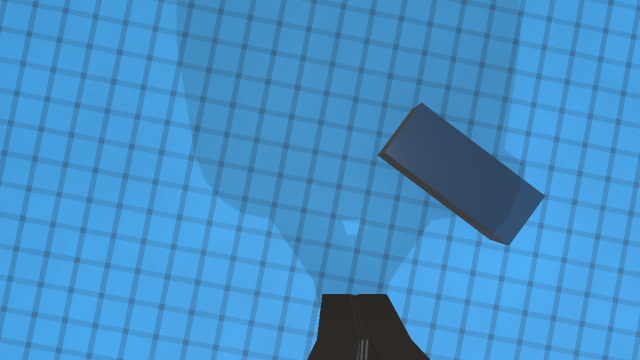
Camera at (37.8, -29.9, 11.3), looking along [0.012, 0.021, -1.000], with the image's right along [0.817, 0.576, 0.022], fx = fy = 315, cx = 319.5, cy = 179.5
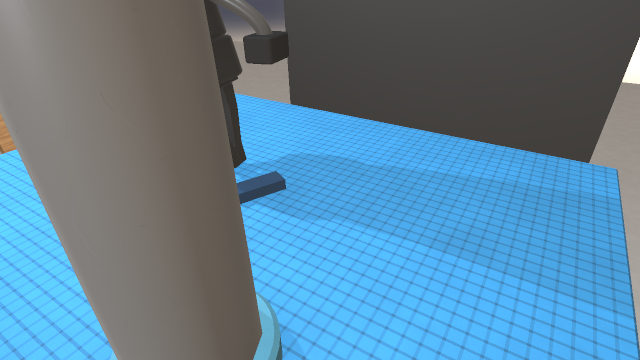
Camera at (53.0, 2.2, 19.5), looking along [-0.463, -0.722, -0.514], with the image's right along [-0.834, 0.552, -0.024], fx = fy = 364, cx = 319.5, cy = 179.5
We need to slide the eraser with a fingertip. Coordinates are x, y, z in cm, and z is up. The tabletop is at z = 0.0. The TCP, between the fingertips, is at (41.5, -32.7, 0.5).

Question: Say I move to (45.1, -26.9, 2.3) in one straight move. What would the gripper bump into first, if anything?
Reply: Nothing

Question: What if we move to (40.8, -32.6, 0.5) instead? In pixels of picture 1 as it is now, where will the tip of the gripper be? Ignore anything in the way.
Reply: (338, 295)
